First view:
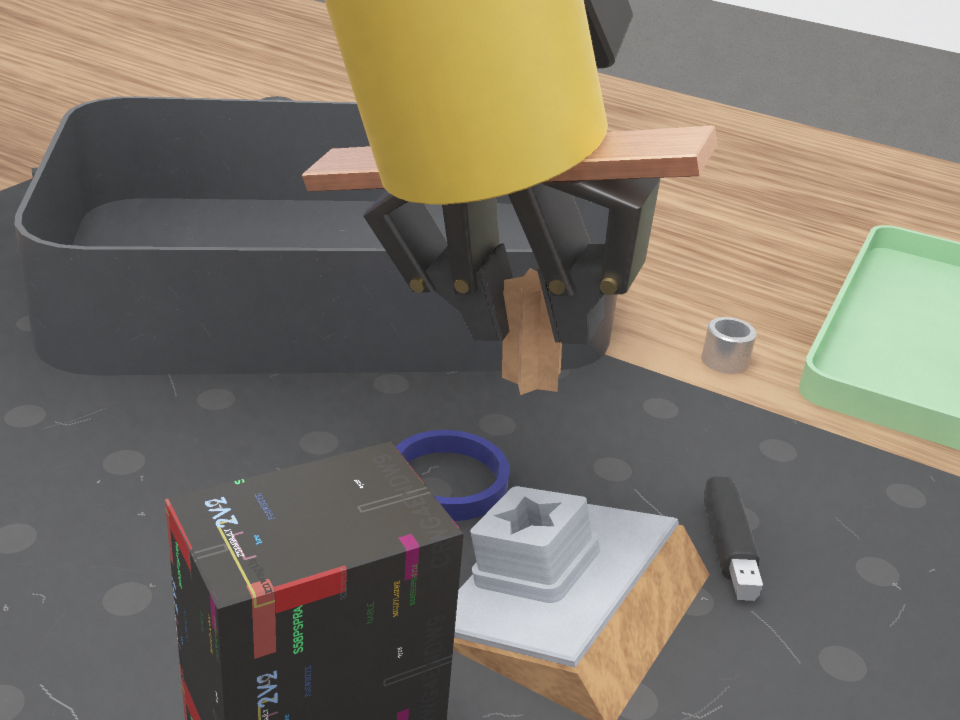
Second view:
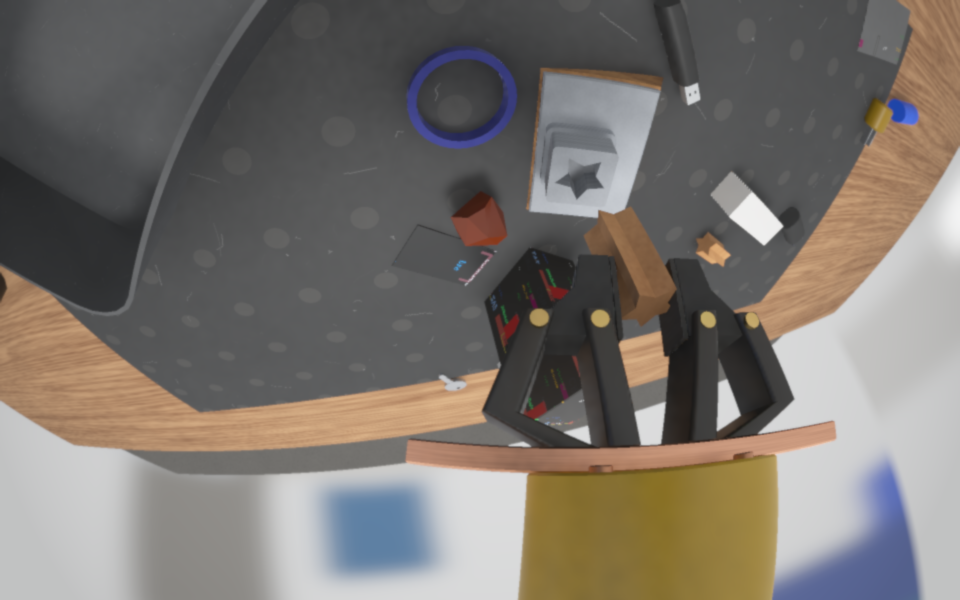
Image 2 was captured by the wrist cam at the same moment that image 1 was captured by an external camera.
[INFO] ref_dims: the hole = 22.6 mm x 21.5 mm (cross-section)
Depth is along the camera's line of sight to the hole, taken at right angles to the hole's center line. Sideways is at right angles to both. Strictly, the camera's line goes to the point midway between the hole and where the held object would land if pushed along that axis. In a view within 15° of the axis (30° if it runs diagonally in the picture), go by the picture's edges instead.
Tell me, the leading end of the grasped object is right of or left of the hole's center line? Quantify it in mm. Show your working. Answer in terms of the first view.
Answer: Leading end at [533, 380], hole at [528, 514]
Gap along the axis ≈ 42.5 mm
Pushed straight in, it lands at [553, 498]
Its miss has a component of 26.7 px right
Scale that way ≈ 3.14 px/mm
Offset = 26.7 / 3.14 = 8.5 mm
Answer: Right, 8.5 mm
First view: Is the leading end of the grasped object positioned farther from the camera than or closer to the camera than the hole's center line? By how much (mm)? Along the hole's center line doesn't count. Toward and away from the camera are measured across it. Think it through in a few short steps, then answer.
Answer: The first view: leading end at [533, 380], hole at [528, 514]
The second view: leading end at [610, 226], hole at [581, 178]
Let g be the gap along the axis, d the offset away from the first view's camera, and s the offset to the right in the first view
s ≈ 8.5 mm
In the first view it looks 40.0 mm out along the axis: 0.86 g + 0.52 d - 0.01 s = 40.0
In the second view it looks 17.0 mm out along the axis: 0.57 g - 0.8 d - 0.19 s = 17.0
Solving: g = 42.4 mm, d = 6.9 mm
Answer: Farther, 6.9 mm
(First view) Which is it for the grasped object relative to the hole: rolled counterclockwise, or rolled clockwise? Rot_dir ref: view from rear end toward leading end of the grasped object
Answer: Counterclockwise
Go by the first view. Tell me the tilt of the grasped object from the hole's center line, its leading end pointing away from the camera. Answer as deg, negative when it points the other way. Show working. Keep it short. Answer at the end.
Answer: If it were straight, the grasped object would be seen about 65° from end-on
It's seen about 59° from end-on
Its rear end leans 65 - 59 = 6° closer to the camera, so its leading end points farther from the camera
Answer: 6
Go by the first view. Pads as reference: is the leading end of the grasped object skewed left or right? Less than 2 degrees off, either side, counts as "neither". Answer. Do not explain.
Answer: Left
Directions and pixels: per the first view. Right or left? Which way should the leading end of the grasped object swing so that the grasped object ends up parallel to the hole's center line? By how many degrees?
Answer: Right, 10 degrees
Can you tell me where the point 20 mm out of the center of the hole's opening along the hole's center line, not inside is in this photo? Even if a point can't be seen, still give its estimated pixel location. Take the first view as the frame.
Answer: [519, 459]
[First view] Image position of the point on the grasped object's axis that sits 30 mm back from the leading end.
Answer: [536, 292]
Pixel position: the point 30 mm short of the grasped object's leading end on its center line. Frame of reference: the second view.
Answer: [646, 299]
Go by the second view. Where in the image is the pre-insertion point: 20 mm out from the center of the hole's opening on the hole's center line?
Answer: [587, 207]
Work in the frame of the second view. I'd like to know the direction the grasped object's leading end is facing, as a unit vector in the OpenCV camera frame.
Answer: [-0.12, -0.80, 0.59]
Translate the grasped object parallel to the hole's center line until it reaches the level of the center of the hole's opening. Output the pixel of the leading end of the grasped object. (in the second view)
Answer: [592, 158]
